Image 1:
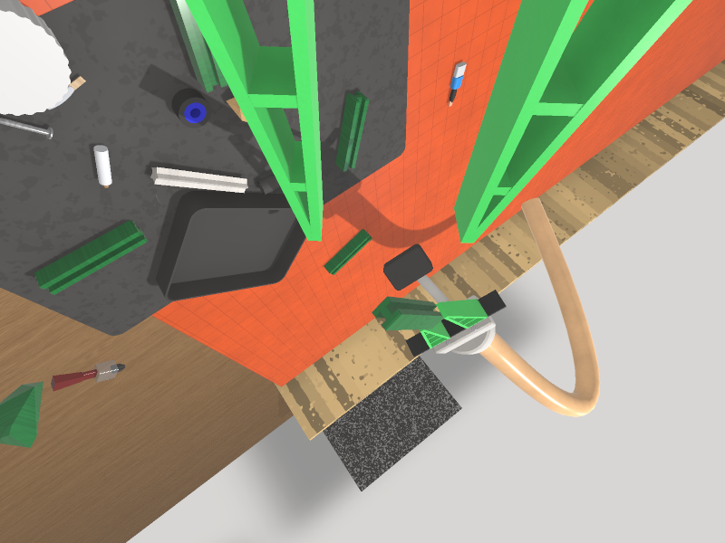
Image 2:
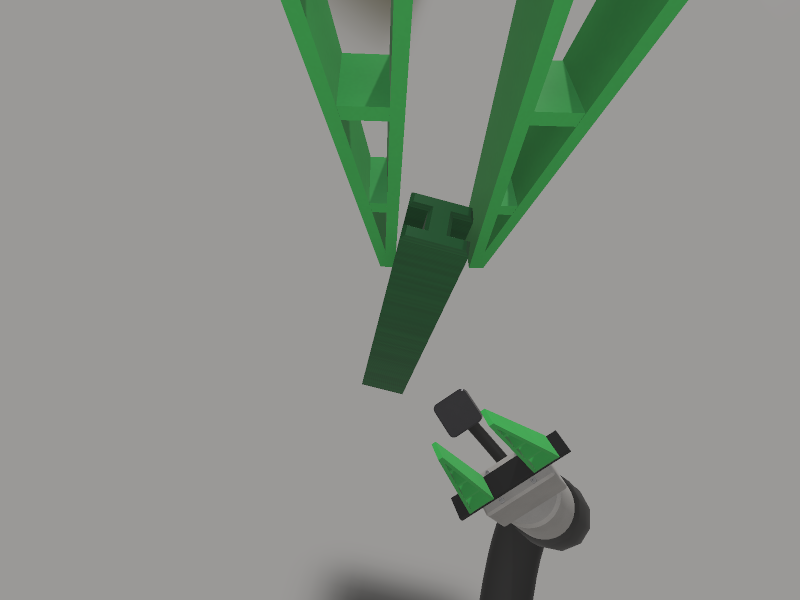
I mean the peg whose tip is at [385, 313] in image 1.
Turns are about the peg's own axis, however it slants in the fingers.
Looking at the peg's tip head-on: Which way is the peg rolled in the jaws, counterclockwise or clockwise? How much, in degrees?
12 degrees counterclockwise

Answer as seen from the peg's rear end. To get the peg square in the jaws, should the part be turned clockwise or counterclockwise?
counterclockwise

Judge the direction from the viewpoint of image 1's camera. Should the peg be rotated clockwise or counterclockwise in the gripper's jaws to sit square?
clockwise

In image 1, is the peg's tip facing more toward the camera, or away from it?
toward

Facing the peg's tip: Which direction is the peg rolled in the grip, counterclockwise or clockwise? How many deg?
12 degrees counterclockwise
